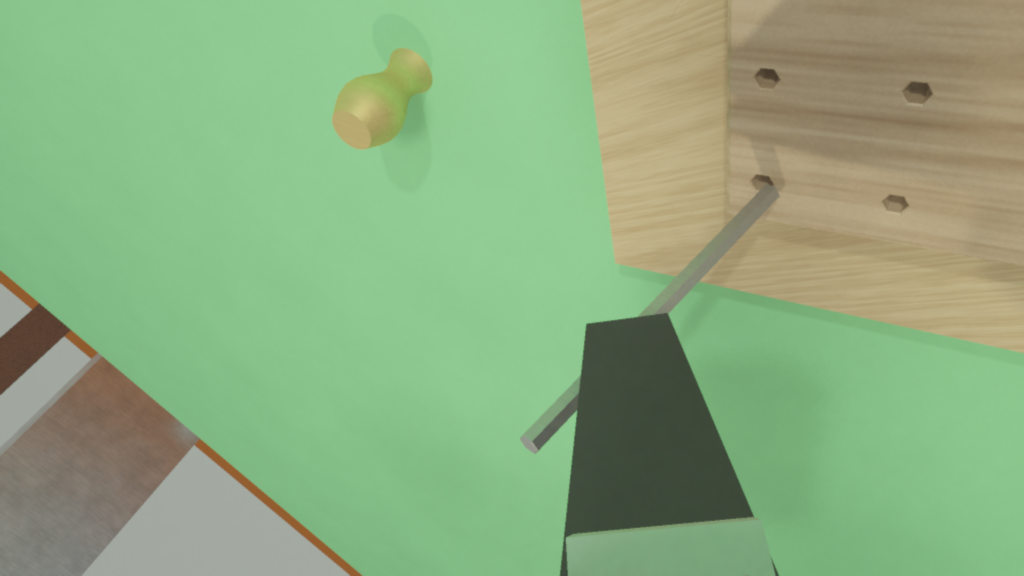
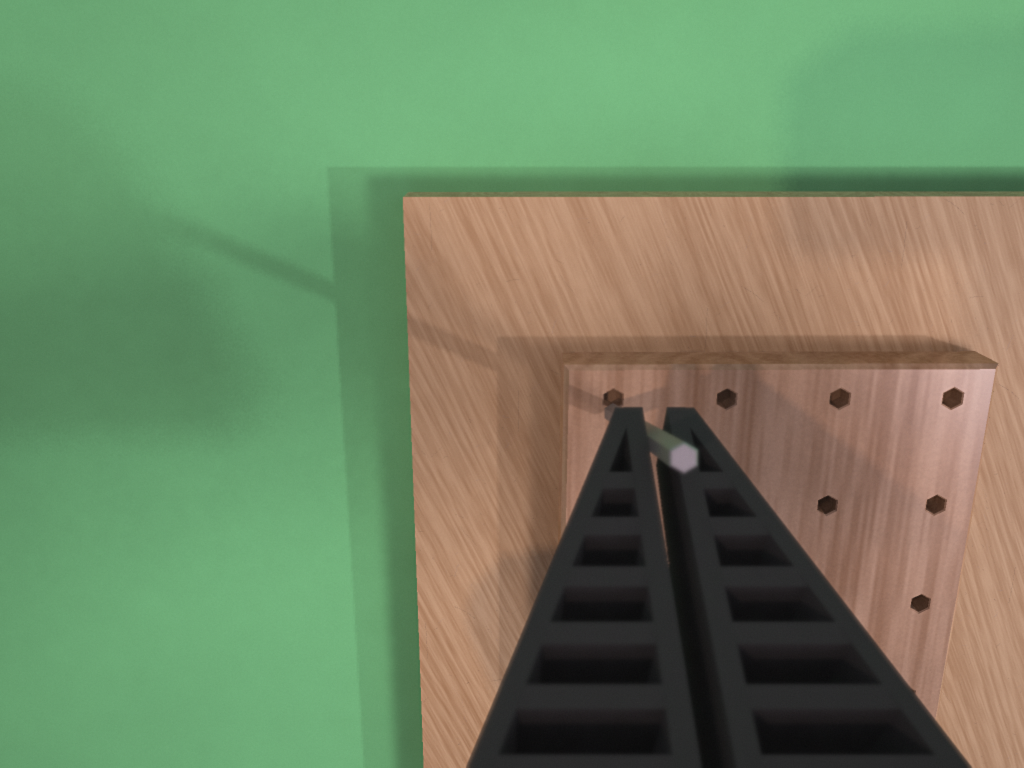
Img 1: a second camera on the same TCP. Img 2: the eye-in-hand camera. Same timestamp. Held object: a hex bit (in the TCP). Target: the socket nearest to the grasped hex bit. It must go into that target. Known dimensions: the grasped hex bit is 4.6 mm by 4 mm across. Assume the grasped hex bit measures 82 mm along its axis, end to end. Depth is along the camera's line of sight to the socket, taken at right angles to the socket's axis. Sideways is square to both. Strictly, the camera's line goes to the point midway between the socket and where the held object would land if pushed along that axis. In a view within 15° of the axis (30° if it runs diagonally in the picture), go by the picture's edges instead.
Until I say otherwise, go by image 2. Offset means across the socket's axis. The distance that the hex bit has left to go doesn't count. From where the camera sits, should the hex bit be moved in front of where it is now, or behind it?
in front
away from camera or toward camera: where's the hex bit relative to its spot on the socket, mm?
away from camera, 2 mm
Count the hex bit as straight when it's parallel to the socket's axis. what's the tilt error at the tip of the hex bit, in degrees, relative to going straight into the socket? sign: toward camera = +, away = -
-14°
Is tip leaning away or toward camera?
away
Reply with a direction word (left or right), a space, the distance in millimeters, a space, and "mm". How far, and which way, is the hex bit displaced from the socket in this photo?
left 1 mm
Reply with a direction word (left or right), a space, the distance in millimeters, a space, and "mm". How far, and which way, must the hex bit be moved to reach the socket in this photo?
right 1 mm
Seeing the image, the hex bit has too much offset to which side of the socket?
The left
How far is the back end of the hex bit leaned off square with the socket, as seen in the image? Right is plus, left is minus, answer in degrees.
5°
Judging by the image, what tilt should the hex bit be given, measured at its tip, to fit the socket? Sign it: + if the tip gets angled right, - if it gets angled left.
5°
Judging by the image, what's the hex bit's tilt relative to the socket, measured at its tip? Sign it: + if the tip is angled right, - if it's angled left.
-5°
